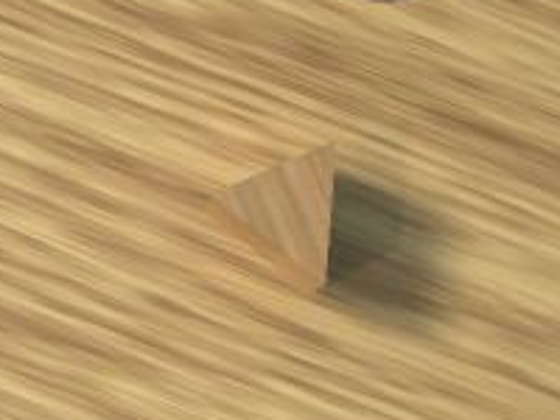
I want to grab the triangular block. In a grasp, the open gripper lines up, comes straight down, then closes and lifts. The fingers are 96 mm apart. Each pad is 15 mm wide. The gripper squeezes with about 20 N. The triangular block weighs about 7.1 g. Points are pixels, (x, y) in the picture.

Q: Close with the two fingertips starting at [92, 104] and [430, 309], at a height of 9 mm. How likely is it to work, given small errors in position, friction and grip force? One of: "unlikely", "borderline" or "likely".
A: borderline
